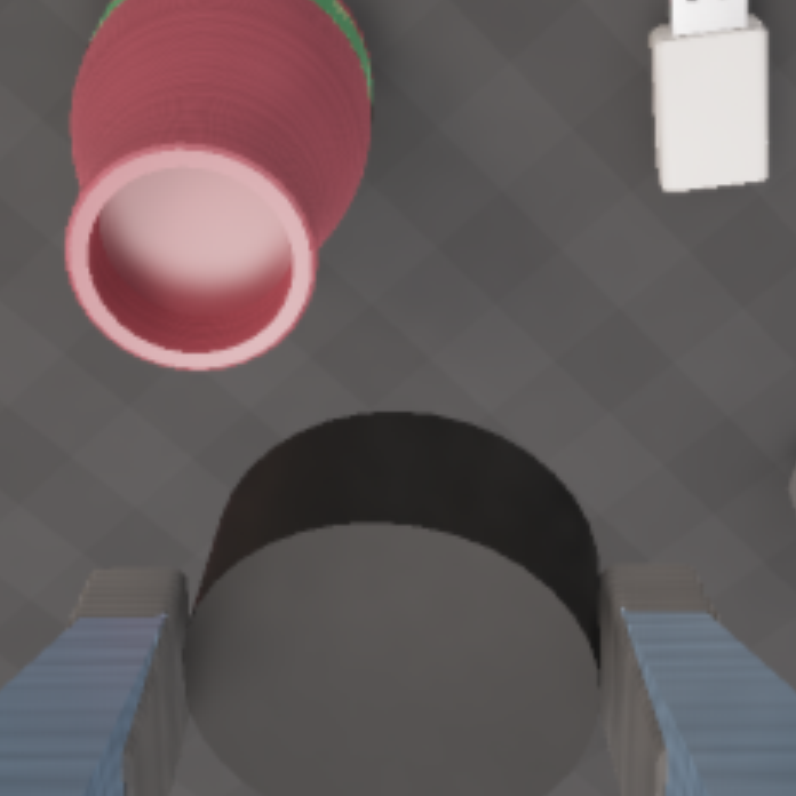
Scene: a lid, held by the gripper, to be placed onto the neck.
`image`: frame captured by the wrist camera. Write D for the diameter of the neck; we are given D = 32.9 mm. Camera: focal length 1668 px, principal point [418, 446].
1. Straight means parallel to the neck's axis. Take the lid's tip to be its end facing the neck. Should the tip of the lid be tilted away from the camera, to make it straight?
Yes
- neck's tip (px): [190, 263]
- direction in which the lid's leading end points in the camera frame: [0.09, -0.56, 0.82]
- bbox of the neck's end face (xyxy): [70, 150, 311, 368]
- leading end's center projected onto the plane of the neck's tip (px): [401, 266]
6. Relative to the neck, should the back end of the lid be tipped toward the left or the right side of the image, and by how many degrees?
Toward the right side, 5 degrees
